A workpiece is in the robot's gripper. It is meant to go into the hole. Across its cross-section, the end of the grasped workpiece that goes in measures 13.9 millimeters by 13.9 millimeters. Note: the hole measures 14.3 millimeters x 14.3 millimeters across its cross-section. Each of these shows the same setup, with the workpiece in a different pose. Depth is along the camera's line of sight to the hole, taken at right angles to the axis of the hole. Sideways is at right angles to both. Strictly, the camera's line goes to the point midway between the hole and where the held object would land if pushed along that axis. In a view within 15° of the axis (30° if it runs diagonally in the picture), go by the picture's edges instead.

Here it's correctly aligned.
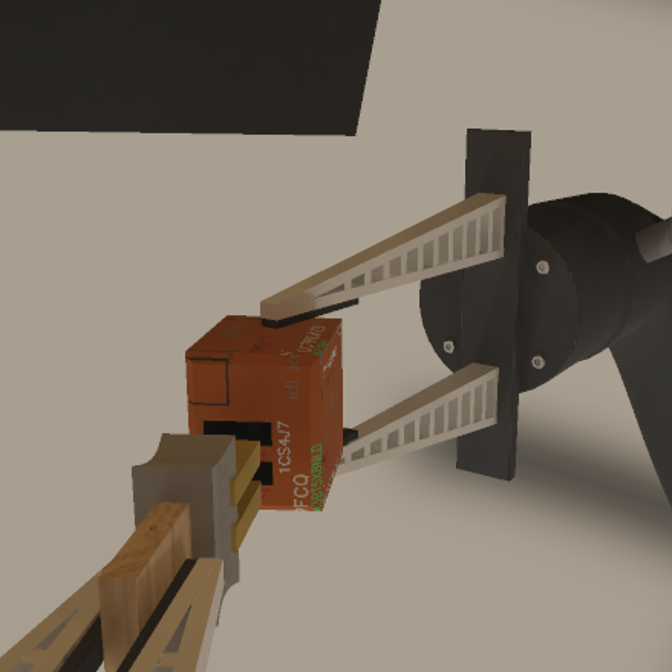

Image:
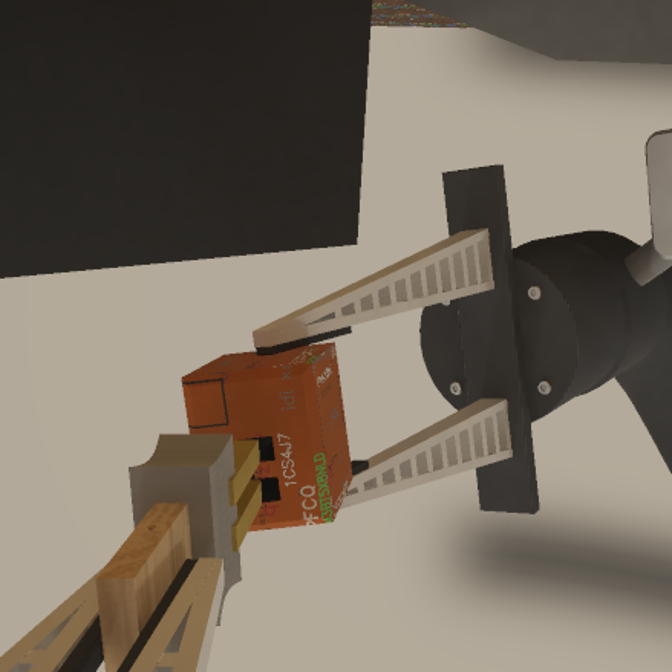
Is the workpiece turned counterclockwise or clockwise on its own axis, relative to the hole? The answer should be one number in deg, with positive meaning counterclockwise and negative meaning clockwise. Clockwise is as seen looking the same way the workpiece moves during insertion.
-7
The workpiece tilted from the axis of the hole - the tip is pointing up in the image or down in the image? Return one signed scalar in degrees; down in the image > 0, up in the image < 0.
-7
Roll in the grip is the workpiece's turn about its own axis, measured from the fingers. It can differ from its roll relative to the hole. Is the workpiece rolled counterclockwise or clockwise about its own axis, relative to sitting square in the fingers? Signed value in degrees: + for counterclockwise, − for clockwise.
+2
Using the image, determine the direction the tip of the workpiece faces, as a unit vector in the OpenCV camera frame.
[-0.02, -0.23, 0.97]

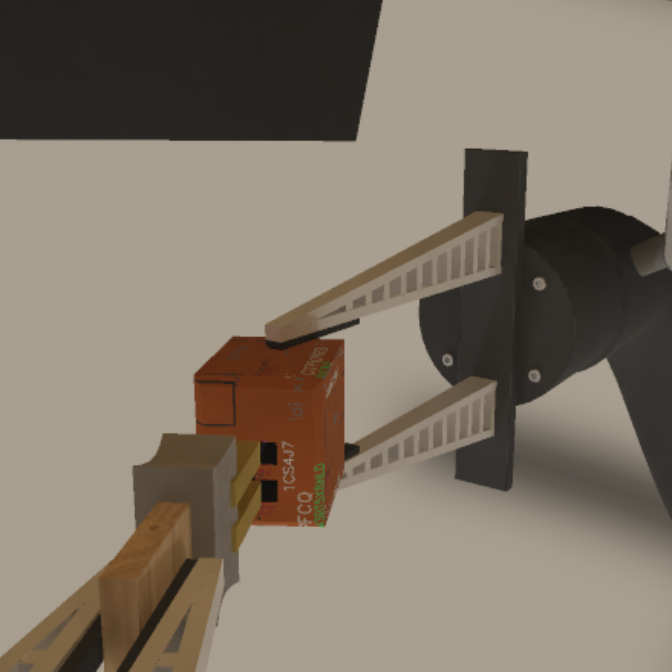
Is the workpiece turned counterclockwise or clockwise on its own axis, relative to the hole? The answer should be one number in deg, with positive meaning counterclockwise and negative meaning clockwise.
-1
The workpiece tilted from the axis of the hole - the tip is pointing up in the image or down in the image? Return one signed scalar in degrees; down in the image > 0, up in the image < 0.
0
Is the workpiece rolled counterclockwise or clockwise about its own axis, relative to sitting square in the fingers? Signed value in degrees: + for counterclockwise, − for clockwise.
-1
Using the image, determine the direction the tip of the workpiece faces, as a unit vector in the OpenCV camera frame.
[-0.02, -0.23, 0.97]

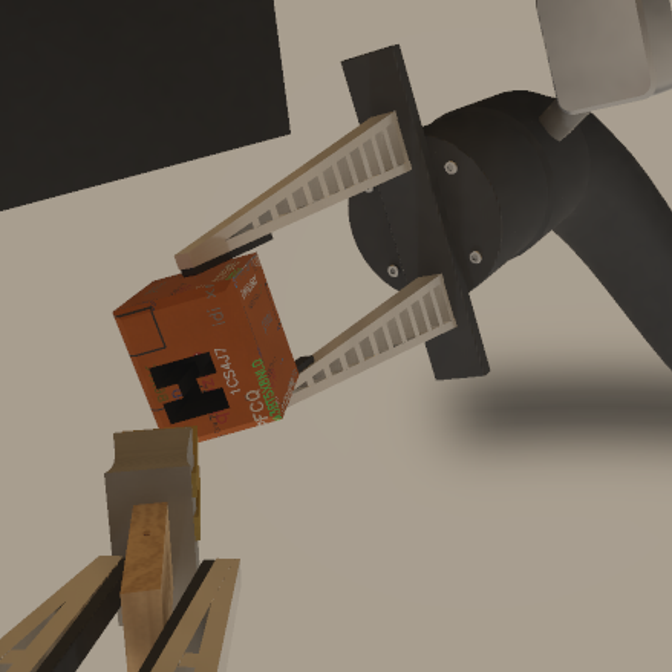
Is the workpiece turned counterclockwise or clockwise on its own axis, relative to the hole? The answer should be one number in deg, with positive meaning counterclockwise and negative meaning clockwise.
-17
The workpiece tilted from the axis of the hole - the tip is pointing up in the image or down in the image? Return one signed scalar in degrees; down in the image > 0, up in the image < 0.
-4
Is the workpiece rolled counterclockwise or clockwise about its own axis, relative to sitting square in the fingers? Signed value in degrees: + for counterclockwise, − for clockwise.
-1
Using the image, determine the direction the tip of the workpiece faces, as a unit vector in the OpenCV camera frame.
[-0.29, -0.32, 0.90]

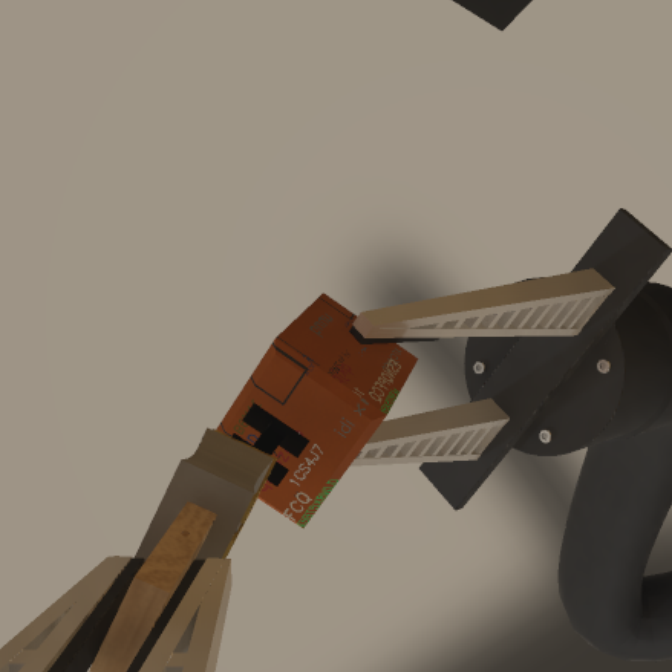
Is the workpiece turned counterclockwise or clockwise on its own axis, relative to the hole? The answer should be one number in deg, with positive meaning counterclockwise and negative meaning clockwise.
+7
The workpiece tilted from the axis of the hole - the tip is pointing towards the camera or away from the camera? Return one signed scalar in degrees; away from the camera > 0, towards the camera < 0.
+9
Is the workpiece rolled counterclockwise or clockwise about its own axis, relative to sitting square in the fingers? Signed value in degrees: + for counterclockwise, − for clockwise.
-26
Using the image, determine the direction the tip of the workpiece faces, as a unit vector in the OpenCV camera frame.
[-0.02, -0.23, 0.97]

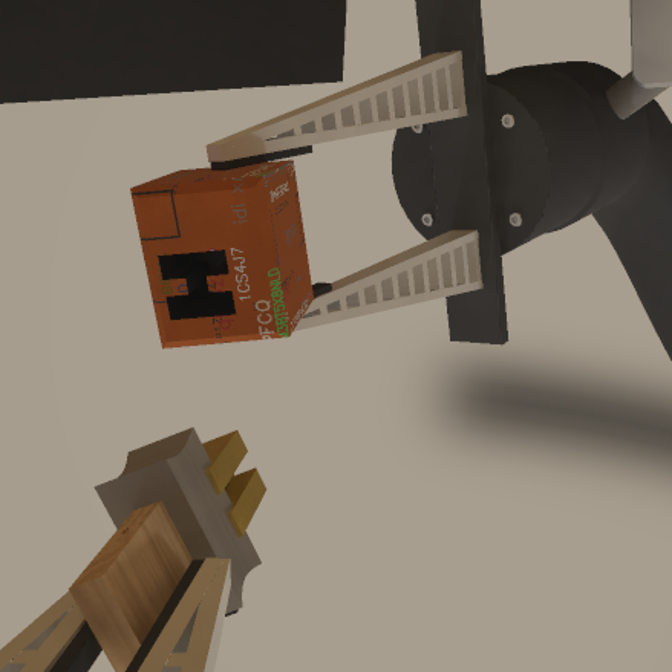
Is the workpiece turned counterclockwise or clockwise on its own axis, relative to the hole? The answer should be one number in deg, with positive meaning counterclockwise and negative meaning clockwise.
+16
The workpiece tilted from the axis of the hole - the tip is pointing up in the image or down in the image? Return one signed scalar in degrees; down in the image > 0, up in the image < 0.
+3
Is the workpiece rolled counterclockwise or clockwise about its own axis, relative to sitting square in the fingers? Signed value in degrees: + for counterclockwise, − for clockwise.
+23
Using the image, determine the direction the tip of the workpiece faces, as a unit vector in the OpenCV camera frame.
[-0.02, -0.23, 0.97]

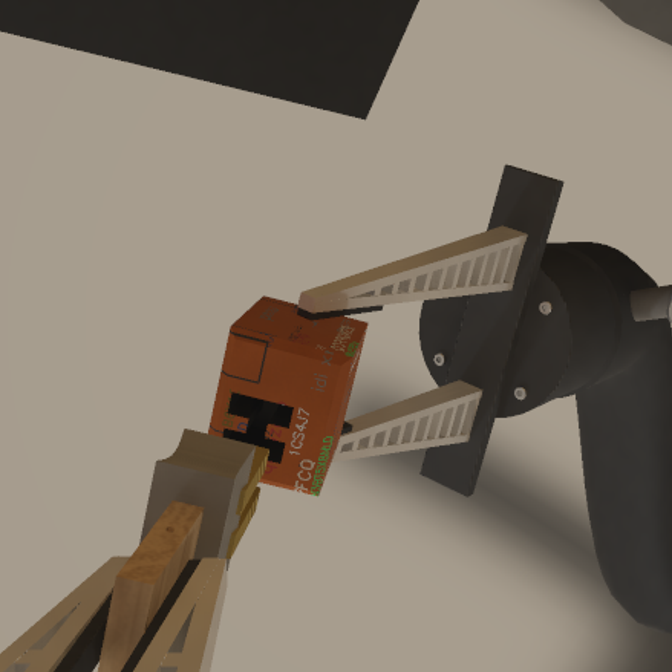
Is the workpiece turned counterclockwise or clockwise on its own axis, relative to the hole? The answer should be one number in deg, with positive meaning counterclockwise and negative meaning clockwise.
0
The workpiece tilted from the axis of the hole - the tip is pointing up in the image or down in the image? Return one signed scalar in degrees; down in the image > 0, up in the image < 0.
0
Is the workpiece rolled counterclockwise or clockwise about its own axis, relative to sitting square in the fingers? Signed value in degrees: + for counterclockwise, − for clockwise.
-13
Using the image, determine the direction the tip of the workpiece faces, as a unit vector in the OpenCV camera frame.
[-0.02, -0.23, 0.97]

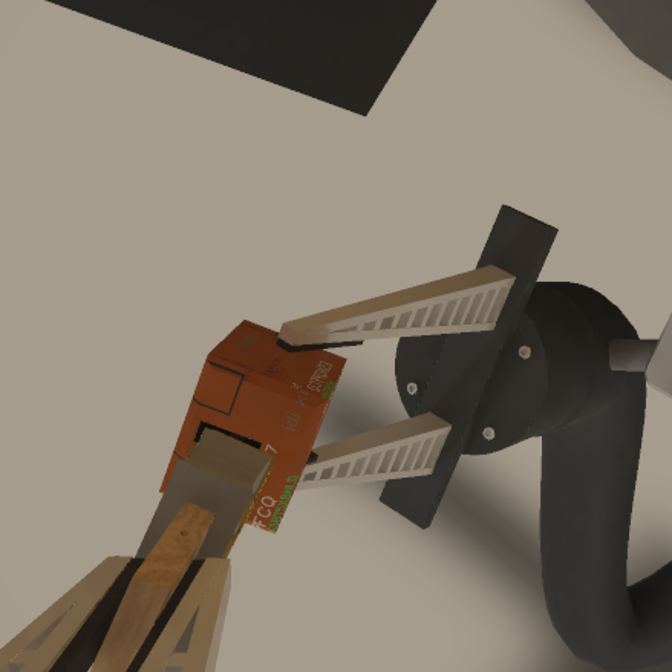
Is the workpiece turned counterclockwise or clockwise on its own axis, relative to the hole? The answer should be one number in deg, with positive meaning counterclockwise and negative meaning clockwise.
-4
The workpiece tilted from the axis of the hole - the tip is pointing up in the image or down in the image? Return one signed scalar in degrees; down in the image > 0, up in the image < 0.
0
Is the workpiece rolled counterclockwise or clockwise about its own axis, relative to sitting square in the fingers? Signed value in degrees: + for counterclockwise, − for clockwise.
-25
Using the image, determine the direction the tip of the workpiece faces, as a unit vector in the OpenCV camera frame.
[-0.02, -0.23, 0.97]
